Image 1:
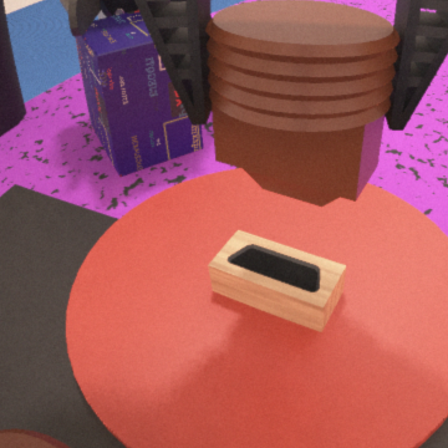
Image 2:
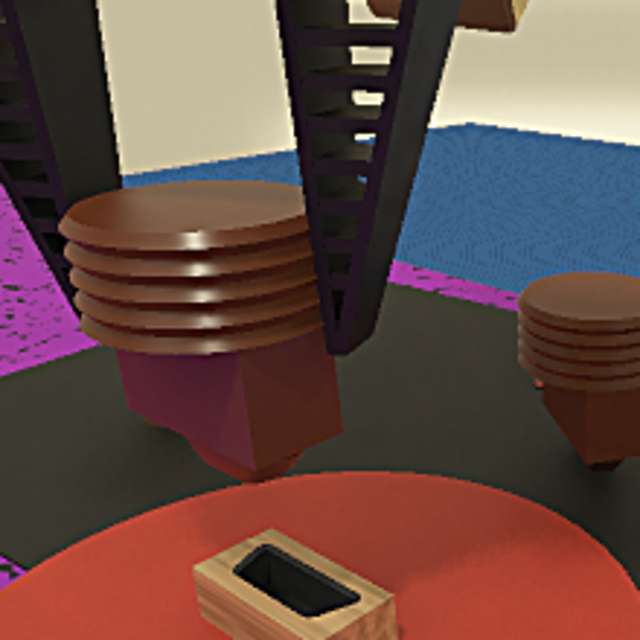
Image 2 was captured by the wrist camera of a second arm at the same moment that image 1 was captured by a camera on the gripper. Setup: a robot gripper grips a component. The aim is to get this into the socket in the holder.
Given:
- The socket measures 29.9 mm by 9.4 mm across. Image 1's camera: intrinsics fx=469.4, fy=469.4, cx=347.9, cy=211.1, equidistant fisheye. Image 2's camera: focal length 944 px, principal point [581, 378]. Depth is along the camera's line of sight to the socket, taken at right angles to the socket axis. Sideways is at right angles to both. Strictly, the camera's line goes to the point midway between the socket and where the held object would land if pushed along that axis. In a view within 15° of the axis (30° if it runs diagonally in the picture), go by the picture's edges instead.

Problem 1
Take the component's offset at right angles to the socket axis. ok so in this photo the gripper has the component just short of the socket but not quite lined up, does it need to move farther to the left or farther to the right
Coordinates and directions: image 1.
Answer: farther to the left
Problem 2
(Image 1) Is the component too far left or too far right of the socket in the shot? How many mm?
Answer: Right, 6 mm
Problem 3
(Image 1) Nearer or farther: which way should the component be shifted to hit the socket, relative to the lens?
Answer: Nearer
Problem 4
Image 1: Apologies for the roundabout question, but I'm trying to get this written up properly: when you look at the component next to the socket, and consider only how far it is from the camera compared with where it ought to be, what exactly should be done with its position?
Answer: Move it closer to the camera
